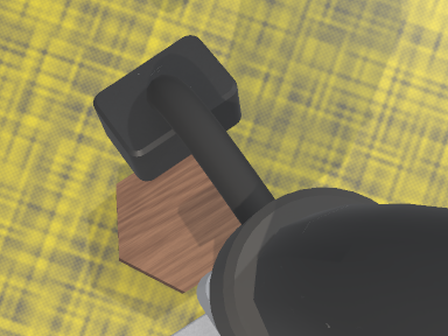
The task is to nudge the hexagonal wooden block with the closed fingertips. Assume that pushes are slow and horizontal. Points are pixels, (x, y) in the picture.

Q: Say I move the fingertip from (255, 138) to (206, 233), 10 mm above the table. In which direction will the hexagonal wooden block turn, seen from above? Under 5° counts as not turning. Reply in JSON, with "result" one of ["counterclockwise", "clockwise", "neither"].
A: {"result": "clockwise"}
